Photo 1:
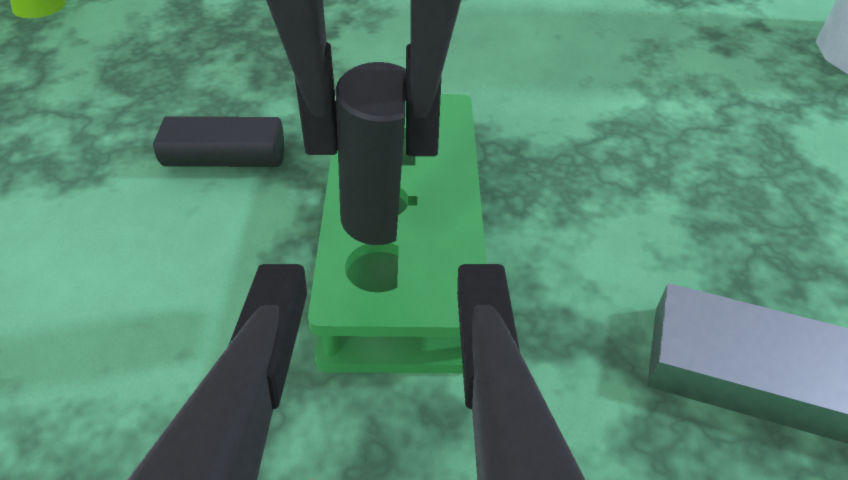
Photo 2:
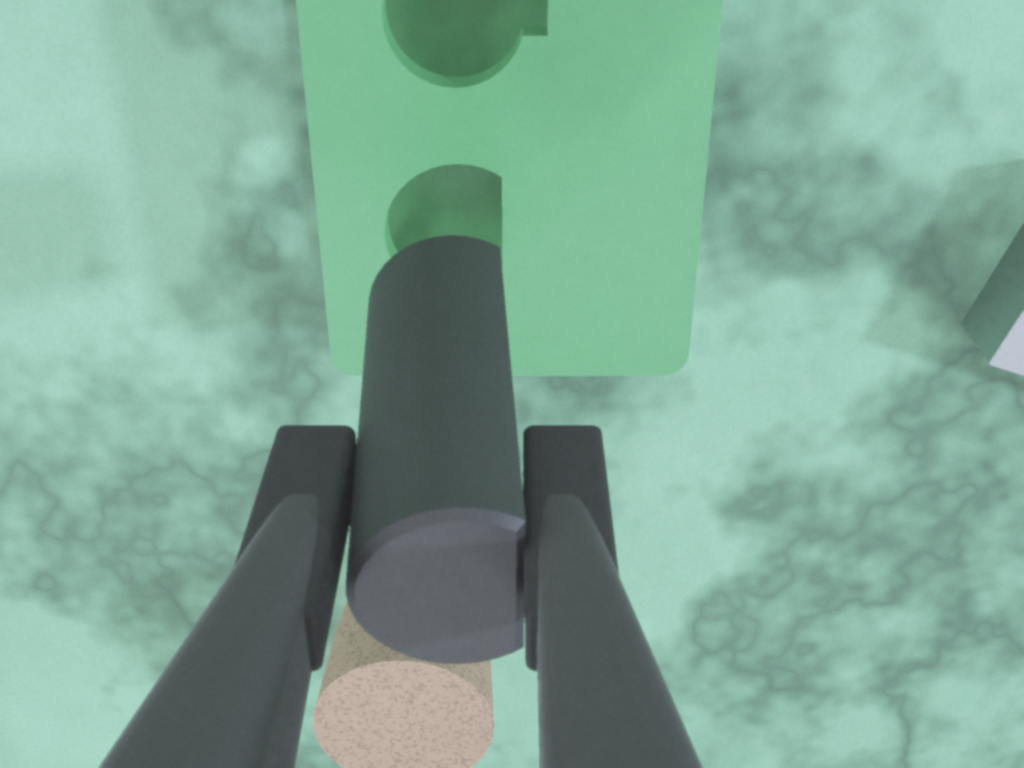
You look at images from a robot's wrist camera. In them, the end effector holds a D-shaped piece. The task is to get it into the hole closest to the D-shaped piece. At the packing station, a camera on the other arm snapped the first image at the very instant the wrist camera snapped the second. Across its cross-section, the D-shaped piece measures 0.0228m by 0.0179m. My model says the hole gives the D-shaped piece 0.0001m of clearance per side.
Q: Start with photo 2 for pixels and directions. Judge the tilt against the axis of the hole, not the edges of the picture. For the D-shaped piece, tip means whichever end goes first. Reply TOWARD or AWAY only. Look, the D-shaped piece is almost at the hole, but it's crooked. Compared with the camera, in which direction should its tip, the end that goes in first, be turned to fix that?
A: AWAY
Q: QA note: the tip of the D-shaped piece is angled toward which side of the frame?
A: Left
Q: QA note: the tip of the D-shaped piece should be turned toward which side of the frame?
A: Right
